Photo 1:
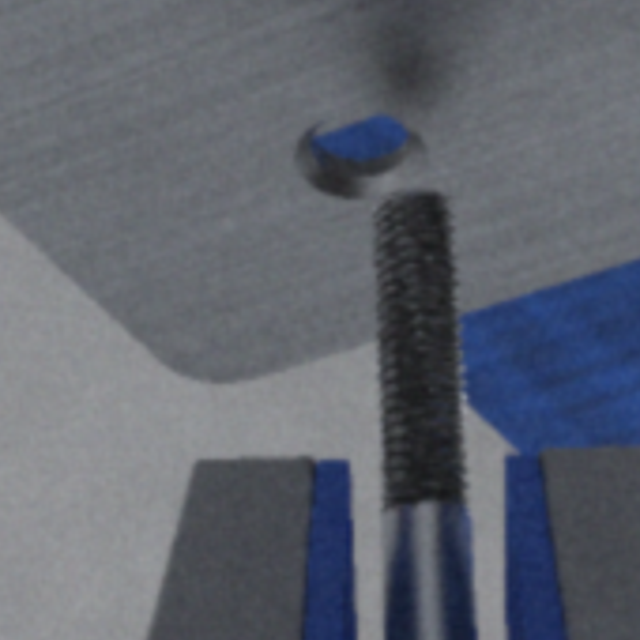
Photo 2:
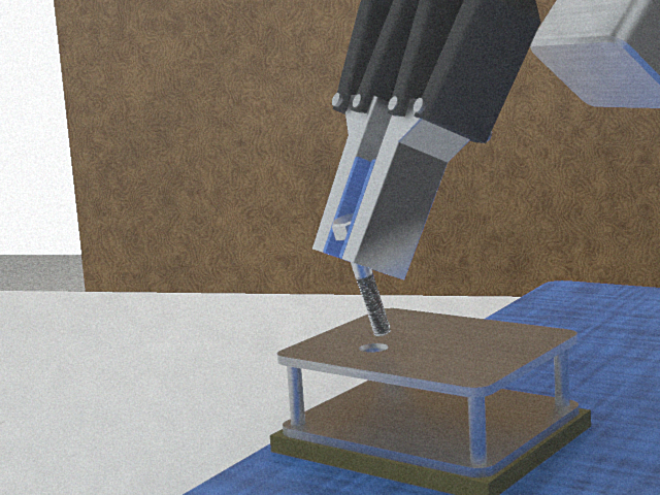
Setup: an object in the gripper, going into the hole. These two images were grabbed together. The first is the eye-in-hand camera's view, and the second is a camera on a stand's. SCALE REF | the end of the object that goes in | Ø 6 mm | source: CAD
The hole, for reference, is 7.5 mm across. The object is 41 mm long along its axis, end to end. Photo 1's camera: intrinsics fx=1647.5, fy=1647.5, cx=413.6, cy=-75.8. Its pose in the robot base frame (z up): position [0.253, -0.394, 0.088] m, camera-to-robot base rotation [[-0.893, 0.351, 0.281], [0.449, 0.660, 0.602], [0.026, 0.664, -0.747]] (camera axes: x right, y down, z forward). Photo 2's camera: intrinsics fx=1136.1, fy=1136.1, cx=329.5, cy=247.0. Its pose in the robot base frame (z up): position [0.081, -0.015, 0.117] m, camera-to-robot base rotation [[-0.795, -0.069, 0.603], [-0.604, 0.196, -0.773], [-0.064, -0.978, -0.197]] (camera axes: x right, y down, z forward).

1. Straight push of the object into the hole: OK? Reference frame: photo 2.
Not yet. Swing the object's back end 14 deg right and 8 deg away from the camera, pivoting on its tip. Shift the object 3 mm left and 3 mm away from the camera. Then push it straight in.
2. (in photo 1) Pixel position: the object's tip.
(414, 204)
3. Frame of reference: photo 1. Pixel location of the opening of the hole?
(361, 157)
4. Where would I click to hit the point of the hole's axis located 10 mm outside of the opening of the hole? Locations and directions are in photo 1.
(361, 268)
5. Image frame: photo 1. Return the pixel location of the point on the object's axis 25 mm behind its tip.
(428, 576)
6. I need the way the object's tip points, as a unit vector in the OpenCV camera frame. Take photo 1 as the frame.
[-0.03, -0.84, 0.54]
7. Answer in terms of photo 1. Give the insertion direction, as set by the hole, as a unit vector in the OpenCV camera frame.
[-0.03, -0.66, 0.75]
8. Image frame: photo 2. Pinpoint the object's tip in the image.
(382, 332)
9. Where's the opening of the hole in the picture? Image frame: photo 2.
(373, 347)
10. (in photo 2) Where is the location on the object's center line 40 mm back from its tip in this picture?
(347, 222)
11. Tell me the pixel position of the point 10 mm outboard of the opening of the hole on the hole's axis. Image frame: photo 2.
(371, 318)
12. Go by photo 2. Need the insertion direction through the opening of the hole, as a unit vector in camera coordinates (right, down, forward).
[0.06, 0.98, 0.20]
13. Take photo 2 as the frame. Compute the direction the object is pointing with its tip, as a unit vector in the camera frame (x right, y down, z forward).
[0.30, 0.90, 0.31]
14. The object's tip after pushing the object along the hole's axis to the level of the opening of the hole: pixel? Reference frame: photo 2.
(383, 349)
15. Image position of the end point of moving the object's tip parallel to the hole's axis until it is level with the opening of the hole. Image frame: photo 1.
(412, 140)
